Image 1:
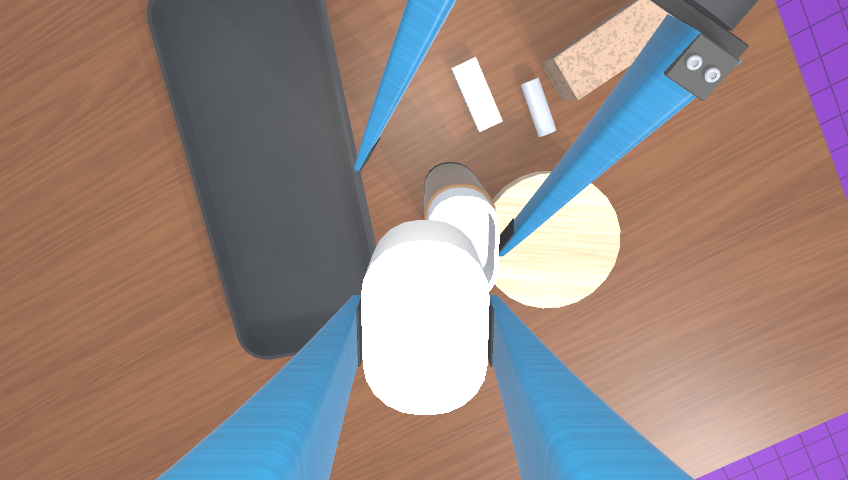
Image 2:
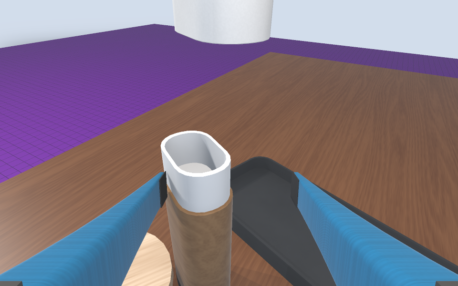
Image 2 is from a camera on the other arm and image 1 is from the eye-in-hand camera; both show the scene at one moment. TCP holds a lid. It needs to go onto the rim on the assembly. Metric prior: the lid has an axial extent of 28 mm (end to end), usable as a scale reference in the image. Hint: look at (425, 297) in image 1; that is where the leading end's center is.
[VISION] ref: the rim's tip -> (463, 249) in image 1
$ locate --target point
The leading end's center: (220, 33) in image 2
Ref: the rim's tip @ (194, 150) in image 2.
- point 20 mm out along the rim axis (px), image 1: (466, 262)
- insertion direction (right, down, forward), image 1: [0.00, -0.23, 0.97]
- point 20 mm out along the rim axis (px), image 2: (192, 119)
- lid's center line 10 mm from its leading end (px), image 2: (220, 10)
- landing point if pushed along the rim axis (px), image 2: (220, 143)
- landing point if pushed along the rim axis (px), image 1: (425, 249)
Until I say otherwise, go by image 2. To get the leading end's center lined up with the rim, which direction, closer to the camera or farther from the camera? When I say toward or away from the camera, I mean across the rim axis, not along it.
closer
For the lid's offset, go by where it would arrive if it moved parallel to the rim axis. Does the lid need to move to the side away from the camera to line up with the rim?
No
